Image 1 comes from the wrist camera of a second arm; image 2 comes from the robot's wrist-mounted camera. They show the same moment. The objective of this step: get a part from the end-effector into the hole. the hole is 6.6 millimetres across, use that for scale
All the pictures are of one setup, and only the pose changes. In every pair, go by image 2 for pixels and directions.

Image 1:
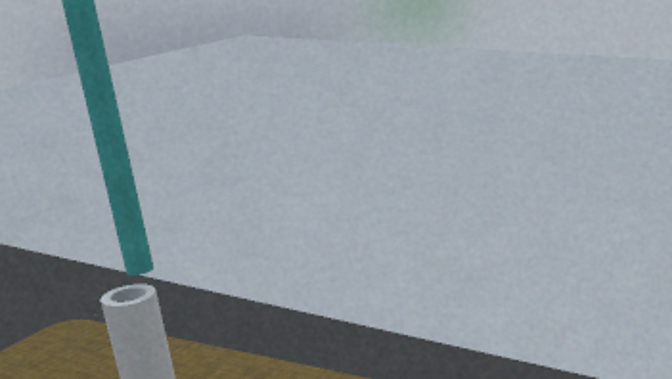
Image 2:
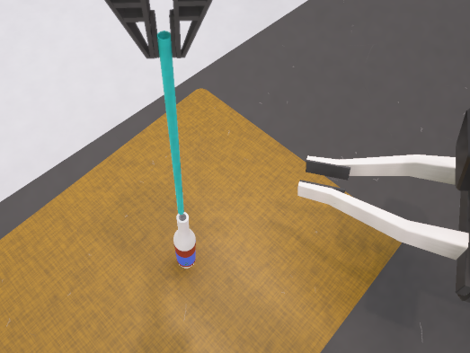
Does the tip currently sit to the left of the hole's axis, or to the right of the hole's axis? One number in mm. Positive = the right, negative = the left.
-0.8
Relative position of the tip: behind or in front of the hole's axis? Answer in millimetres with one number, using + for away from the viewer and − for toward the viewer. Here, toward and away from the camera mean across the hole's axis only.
3.1
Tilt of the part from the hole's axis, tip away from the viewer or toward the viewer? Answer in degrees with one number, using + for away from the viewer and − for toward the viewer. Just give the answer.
0

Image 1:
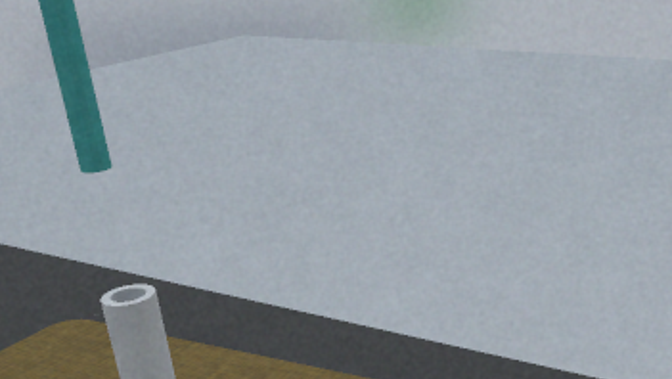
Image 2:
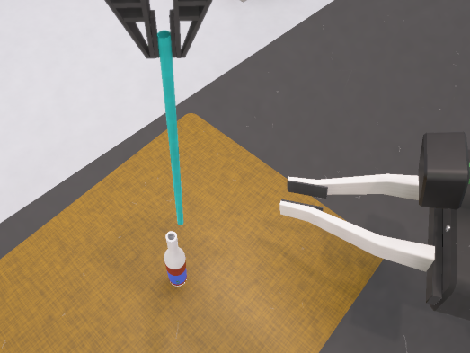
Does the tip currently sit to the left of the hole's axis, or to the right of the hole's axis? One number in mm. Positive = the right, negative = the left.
9.2
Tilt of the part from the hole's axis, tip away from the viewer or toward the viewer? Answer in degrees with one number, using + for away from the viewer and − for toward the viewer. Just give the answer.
0

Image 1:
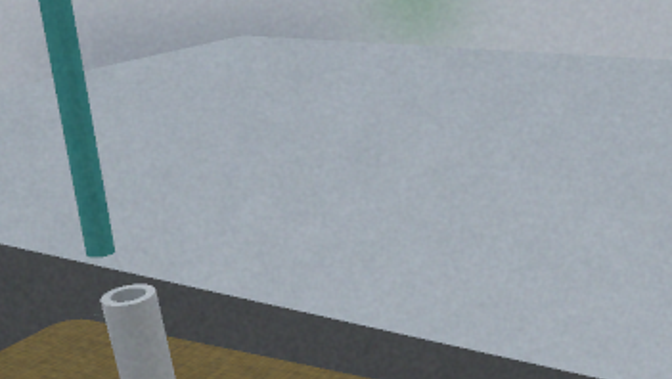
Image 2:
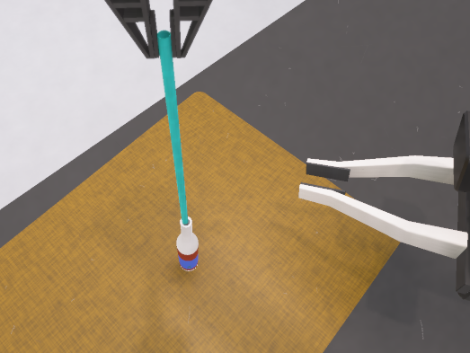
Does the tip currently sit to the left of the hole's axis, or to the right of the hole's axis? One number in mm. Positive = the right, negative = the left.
-0.7
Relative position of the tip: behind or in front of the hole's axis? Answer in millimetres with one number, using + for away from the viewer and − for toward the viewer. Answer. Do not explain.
-3.0
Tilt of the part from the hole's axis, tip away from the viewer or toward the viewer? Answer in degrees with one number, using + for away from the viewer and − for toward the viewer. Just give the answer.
-3

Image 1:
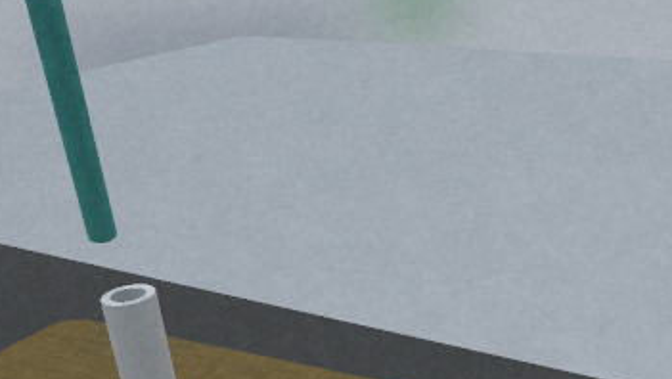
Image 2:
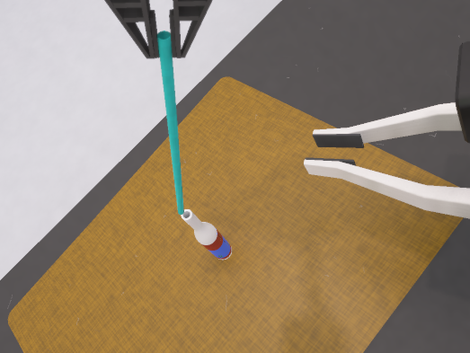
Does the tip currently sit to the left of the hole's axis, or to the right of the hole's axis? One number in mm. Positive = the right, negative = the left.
-0.4
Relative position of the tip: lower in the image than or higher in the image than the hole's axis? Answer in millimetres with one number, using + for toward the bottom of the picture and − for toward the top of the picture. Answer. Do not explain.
2.0
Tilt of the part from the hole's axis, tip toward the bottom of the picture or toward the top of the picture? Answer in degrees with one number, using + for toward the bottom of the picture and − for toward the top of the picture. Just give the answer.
2
